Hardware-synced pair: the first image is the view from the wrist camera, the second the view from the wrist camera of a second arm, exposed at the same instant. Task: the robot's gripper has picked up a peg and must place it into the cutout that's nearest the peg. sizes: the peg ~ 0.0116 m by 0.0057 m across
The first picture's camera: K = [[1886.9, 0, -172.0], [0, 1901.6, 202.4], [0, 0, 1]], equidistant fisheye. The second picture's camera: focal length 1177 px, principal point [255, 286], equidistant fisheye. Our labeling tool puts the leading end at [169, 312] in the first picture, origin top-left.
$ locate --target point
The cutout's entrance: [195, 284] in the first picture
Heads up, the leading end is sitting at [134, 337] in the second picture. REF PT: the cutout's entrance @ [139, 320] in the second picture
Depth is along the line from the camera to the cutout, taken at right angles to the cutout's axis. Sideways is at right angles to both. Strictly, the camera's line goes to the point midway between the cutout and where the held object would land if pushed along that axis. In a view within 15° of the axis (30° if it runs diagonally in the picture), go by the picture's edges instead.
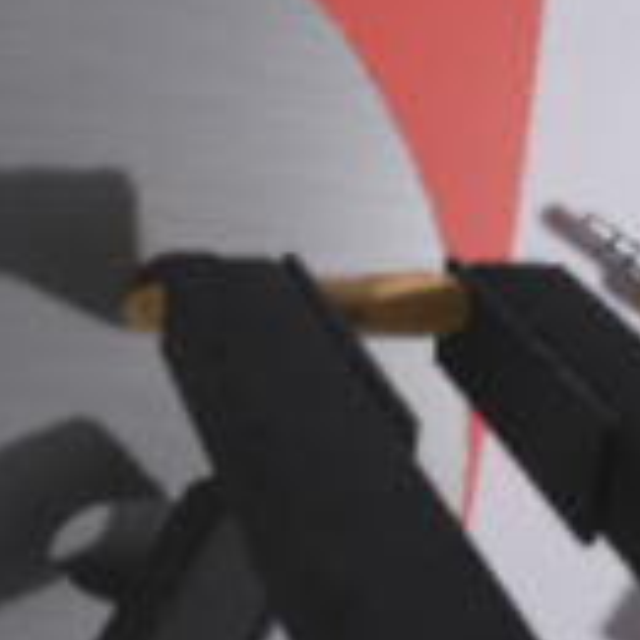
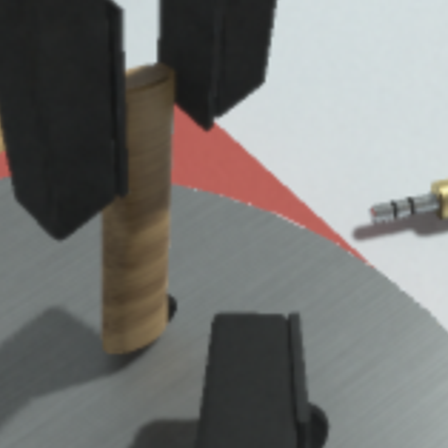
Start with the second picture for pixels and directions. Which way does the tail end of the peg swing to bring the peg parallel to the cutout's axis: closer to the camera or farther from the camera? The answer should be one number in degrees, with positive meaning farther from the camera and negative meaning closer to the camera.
-16
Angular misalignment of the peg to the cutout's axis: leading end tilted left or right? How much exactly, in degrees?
left, 8°
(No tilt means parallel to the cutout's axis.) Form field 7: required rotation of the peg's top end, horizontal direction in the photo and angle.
Left, 8°
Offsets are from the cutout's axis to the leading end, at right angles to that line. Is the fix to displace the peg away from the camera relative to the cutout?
Yes
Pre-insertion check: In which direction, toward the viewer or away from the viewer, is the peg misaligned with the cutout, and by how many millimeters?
Toward the viewer, 4 mm
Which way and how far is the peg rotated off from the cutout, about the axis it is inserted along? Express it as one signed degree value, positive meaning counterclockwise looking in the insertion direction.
+5°
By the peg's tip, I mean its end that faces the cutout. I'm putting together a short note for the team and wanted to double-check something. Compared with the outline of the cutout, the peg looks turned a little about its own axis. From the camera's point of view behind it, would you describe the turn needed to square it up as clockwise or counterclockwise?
Clockwise
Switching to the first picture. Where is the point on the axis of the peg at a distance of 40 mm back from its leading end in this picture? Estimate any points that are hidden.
[400, 305]
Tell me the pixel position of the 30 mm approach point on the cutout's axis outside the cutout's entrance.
[278, 329]
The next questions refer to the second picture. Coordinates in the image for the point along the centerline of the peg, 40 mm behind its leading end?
[138, 98]
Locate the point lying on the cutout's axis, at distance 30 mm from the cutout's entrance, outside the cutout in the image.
[118, 194]
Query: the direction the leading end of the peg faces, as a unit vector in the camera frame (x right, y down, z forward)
[-0.07, 0.79, 0.60]
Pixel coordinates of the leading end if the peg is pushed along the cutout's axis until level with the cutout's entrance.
[135, 343]
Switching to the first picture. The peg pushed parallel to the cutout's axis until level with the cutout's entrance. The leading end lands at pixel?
[166, 309]
